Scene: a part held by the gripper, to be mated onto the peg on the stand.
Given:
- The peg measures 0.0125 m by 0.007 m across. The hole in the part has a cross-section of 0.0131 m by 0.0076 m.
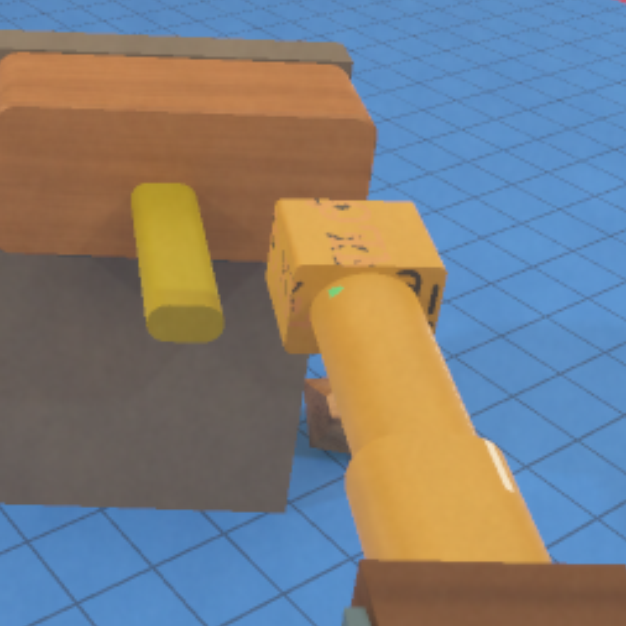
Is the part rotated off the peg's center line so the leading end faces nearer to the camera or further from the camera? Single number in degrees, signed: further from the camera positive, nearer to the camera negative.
-3
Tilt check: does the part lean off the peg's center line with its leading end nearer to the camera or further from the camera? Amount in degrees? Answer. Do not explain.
Nearer, 3°
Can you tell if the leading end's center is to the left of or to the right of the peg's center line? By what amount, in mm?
Right, 26.1 mm
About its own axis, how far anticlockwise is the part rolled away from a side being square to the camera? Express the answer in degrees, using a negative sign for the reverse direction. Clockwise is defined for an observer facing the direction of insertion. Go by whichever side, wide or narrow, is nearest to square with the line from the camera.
-24
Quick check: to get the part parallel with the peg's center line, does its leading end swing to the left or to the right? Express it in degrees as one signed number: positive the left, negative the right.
+1
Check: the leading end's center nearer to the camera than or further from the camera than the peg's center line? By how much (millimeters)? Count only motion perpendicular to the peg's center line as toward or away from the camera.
Nearer, 11.0 mm
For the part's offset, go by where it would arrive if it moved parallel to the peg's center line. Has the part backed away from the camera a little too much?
No
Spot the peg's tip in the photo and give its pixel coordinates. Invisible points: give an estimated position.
(185, 324)
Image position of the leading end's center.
(338, 242)
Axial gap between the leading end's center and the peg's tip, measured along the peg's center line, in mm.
5.1 mm
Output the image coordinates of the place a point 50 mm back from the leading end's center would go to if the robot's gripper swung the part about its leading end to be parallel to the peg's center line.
(435, 474)
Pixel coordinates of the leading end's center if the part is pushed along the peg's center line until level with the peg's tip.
(331, 224)
